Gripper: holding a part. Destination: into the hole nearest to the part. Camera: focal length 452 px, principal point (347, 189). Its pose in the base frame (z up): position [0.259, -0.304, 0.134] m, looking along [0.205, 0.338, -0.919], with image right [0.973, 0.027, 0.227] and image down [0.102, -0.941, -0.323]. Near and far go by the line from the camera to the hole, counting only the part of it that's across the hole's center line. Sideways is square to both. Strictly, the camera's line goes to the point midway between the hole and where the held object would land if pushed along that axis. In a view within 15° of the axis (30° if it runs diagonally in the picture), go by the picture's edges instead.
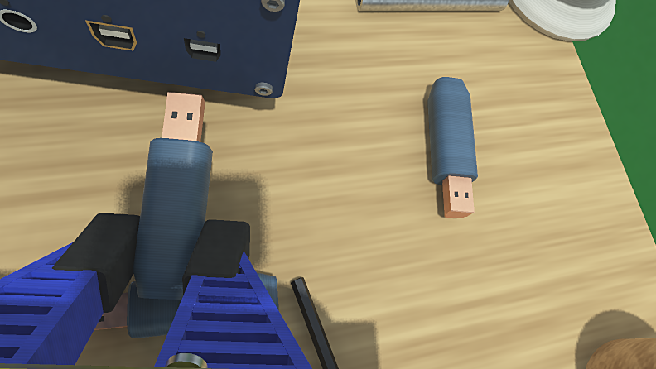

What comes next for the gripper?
Tilt the part's back end 2° to the left and 10° toward the viewer, pivoting on its tip. Twist it 6° clockwise, as seen from its back end. Move the part 1.6 mm to the right and 5.3 mm toward the viewer. Then guide it straight in.
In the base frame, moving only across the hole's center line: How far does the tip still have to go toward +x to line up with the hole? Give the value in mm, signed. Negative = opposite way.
2.4
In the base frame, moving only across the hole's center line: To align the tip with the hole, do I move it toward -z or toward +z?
+z
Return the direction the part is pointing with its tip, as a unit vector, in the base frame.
[-0.01, 0.98, 0.18]
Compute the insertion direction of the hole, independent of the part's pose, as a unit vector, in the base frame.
[0.00, 1.00, 0.00]
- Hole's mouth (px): (203, 50)
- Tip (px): (188, 98)
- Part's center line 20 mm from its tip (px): (178, 177)
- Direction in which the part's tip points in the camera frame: [0.06, -0.98, 0.17]
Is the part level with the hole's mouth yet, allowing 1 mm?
No
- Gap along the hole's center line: 11.1 mm
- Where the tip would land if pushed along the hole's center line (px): (194, 60)
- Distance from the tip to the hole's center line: 5.5 mm
